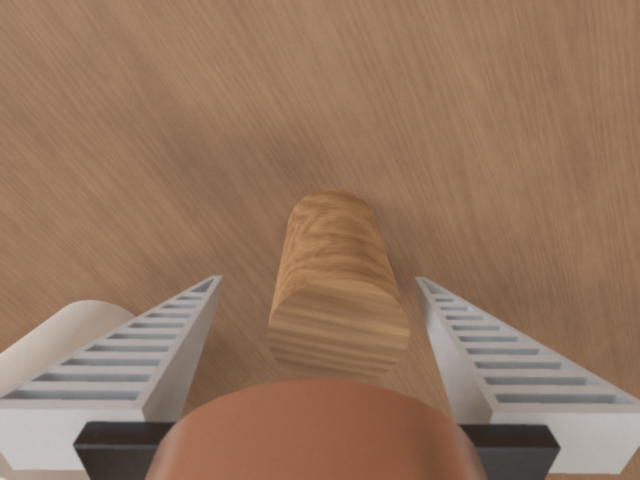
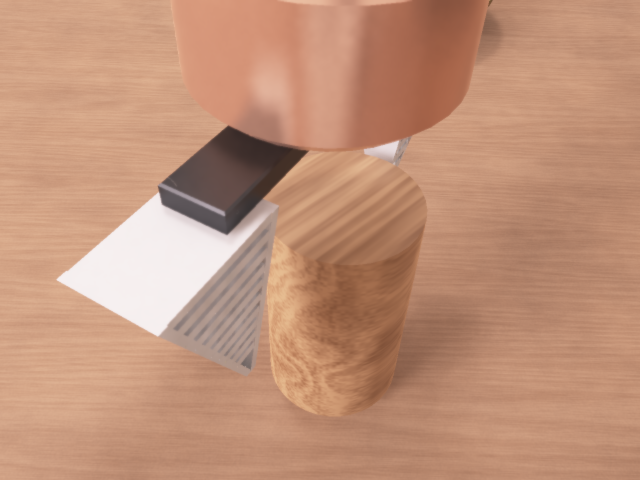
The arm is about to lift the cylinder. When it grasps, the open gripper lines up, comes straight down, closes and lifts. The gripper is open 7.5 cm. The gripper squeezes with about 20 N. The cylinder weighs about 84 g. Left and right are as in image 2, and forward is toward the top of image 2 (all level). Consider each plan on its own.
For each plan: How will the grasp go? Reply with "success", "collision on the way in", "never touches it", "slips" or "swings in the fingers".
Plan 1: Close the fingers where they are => success
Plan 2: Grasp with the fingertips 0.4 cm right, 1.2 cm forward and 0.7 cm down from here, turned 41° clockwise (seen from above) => success
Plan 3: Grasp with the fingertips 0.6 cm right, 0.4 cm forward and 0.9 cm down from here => success
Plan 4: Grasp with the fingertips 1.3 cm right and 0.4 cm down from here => success
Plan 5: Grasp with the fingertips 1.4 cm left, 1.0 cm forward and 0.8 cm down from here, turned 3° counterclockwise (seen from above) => slips
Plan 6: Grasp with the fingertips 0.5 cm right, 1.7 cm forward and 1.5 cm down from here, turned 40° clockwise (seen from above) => success
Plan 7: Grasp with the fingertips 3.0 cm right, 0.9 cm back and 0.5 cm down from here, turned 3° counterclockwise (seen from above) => slips
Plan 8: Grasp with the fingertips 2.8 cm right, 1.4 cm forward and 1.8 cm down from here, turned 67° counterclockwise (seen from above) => slips
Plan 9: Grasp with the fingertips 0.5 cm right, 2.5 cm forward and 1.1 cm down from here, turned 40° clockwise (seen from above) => slips
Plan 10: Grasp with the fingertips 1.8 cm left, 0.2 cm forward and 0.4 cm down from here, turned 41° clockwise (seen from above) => collision on the way in
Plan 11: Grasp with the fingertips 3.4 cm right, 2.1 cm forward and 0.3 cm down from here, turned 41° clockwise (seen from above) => collision on the way in
